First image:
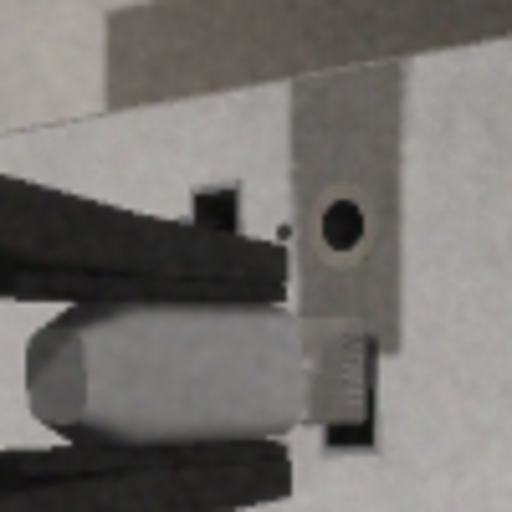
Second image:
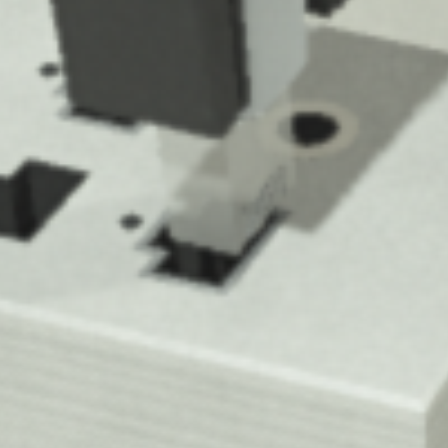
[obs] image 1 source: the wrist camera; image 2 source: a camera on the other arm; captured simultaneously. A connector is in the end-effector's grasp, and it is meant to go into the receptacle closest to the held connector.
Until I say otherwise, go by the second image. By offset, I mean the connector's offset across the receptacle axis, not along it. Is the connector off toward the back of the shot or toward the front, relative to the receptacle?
Toward the back
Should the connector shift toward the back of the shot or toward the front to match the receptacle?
Toward the front
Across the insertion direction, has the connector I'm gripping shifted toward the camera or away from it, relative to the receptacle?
It has shifted away from the camera.
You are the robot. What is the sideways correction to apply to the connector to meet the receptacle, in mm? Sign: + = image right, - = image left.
-2 mm
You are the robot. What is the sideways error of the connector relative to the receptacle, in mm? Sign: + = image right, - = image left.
+2 mm
